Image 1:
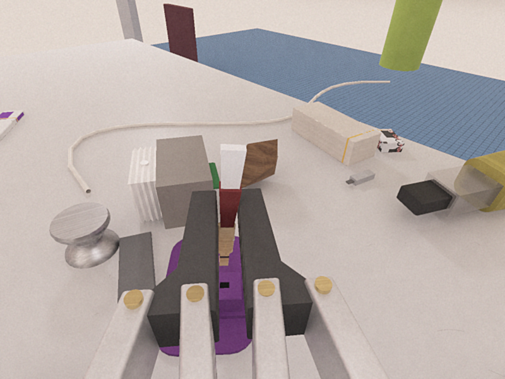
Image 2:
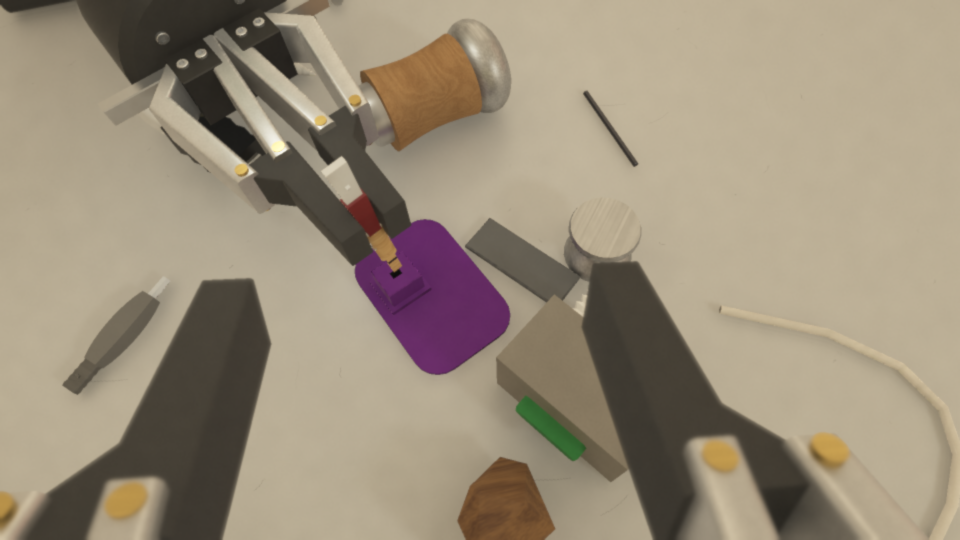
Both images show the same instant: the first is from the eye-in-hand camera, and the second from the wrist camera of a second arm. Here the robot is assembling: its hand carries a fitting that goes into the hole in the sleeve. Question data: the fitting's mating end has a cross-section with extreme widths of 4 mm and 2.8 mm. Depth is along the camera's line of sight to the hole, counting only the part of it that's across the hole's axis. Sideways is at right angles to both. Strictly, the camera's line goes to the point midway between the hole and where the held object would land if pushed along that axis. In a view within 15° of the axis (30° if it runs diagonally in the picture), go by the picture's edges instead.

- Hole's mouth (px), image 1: (224, 285)
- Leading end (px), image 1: (223, 263)
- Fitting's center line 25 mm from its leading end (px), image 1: (226, 229)
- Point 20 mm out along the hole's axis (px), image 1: (222, 258)
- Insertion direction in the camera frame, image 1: [-0.02, 0.78, 0.62]
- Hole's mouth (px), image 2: (396, 273)
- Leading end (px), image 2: (396, 266)
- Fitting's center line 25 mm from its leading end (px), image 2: (376, 234)
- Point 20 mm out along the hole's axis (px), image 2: (387, 251)
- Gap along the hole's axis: 11.9 mm
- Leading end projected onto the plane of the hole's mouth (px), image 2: (400, 279)
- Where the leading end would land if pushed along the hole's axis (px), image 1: (224, 278)
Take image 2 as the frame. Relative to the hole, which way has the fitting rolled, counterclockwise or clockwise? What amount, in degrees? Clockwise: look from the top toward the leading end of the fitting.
Can't tell exactly from this view: somewhere between 2° clockwise and 26° counterclockwise. A closer look or another angle would help.
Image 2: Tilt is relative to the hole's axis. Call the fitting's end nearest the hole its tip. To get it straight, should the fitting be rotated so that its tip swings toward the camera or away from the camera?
Away from the camera
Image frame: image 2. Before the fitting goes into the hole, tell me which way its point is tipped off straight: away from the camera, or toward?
Toward
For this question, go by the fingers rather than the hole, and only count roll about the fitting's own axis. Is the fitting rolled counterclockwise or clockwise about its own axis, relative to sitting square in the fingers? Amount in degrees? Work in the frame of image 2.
Hard to tell from this view: somewhere between 19° clockwise and 9° counterclockwise. I'd look again from closer, or from another side.
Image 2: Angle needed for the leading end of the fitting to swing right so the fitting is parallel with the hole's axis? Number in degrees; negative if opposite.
-7
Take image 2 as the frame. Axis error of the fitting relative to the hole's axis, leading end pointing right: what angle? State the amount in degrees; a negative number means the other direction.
7
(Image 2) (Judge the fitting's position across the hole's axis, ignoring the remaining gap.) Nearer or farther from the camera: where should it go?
farther
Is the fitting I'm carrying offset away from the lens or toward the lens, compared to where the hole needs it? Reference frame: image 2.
It's offset toward the lens.
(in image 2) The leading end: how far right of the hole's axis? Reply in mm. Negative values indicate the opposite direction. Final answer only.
1.0
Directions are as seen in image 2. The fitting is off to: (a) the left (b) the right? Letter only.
b
